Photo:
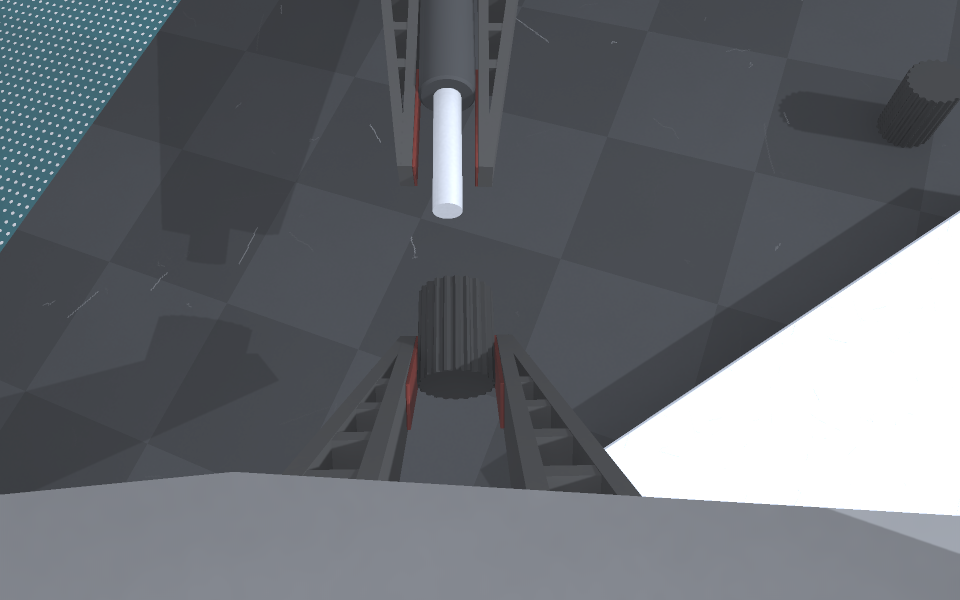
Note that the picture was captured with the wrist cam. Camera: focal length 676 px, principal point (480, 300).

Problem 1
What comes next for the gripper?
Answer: Swing the held knob's tail end 6.2° further from the camera, pivoting on its leading end. Move the held knob 1.7 mm to the left. Then guide it straight on.

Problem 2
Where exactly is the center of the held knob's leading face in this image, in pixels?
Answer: (455, 294)

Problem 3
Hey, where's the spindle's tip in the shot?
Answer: (447, 211)

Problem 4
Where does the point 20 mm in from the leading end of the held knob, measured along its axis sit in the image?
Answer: (456, 382)

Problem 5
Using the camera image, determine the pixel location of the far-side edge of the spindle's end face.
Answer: (447, 218)

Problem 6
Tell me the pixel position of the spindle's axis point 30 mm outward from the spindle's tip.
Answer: (447, 338)

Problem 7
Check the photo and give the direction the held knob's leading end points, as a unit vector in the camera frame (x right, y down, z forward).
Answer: [-0.02, -0.87, 0.49]

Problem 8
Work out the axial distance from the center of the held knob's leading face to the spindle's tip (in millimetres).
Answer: 20.0 mm

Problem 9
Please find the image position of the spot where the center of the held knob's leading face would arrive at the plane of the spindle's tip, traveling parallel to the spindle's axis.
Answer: (455, 211)

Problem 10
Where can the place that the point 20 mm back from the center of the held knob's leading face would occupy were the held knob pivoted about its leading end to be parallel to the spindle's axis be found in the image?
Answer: (456, 386)

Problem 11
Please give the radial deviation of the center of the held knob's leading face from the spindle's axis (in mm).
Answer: 1.7 mm
